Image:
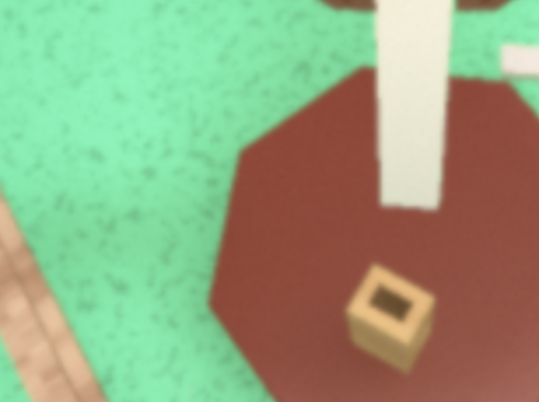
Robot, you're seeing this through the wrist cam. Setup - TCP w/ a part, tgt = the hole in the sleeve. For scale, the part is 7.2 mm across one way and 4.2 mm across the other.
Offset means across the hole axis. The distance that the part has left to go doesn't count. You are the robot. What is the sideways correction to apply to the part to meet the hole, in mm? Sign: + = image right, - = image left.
-3.3 mm
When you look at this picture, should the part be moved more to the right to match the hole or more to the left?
left
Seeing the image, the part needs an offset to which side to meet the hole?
The left
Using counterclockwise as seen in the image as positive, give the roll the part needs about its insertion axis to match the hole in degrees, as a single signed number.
-24
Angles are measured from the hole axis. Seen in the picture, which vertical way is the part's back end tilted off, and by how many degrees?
Up, 8°
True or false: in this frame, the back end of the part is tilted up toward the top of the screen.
True
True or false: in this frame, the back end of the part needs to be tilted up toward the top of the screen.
False
